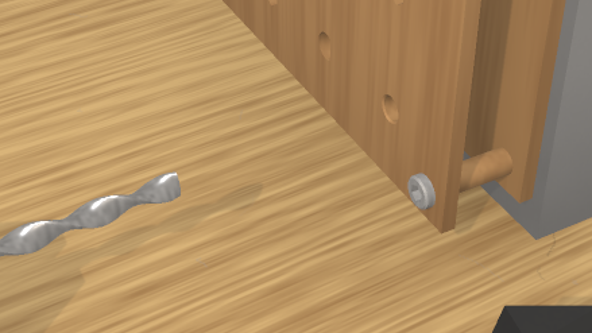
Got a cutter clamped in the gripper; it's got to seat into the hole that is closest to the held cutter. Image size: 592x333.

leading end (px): (177, 183)
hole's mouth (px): (390, 109)
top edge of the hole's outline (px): (385, 96)
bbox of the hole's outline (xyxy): [382, 96, 397, 122]
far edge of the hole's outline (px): (384, 111)
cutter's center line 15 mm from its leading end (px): (86, 217)
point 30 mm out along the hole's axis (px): (230, 161)
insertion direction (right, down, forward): [0.88, -0.29, 0.38]
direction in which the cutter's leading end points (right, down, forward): [0.85, -0.32, 0.41]
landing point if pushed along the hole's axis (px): (393, 112)

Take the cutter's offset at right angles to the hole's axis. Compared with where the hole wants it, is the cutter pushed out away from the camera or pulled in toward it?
Pulled in

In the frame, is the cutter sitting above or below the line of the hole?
Below

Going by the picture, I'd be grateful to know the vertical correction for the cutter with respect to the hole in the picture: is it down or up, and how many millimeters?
Up, 1 mm
